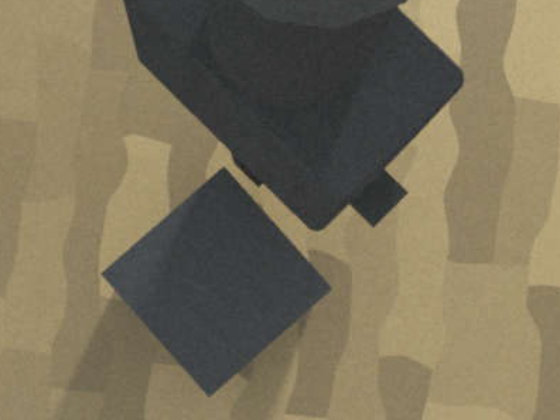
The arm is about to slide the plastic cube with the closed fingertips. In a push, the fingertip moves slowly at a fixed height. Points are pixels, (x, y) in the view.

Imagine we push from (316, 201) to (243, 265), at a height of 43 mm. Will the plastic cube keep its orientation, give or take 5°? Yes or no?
Yes
